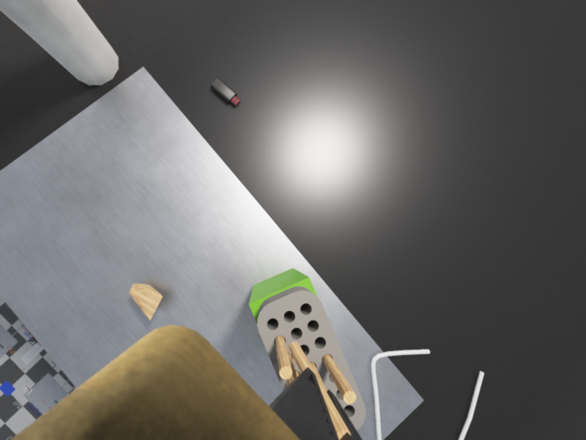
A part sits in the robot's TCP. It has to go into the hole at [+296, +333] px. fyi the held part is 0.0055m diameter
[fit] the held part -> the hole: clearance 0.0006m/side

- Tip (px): (294, 346)
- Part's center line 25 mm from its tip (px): (306, 369)
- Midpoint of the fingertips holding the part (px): (317, 386)
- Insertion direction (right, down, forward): [-0.08, 0.08, 0.99]
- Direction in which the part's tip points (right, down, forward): [-0.21, -0.06, 0.98]
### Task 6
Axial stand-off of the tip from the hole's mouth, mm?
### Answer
Unclear when looking along the axis: probably 8 to 31 mm. A side view would help.
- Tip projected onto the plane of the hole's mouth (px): (290, 336)
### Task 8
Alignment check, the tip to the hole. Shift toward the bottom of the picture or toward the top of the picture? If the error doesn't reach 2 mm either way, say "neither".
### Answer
neither
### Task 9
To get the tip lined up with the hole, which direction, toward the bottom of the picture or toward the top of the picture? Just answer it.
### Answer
Up
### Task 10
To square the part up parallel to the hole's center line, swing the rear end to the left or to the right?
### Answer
Left
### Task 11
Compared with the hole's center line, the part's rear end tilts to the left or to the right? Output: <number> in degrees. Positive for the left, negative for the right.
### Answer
-8
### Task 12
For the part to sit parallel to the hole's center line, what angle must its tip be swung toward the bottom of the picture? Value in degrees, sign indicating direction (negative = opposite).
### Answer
8
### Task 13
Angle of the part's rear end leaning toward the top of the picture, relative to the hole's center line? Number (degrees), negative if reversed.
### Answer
-8
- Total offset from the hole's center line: 3.7 mm
